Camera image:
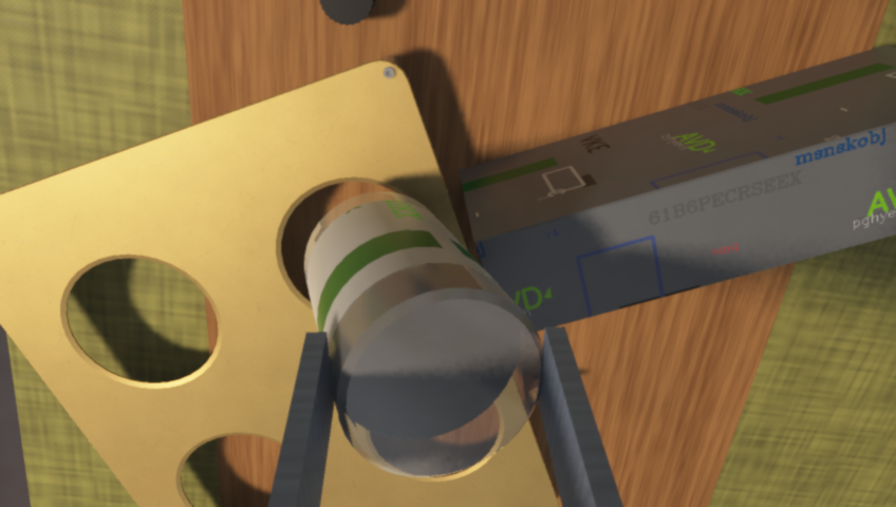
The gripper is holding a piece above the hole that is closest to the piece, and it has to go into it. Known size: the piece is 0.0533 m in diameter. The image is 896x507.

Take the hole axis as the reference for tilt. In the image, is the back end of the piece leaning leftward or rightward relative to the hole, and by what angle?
Rightward, 13°
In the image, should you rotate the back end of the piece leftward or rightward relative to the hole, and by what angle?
Leftward, 13°
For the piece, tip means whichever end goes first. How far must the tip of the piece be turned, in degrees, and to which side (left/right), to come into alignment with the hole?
13 degrees, right
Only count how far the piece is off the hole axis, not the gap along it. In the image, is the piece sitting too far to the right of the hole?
Yes
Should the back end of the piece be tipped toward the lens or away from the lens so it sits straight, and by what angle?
Away from the lens, 7°
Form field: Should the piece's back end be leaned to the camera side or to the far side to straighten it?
The back end should be leaned 7° to the far side.
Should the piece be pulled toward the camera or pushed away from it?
pushed
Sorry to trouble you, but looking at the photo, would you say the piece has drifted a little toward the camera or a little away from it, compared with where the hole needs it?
toward
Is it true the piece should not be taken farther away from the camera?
No
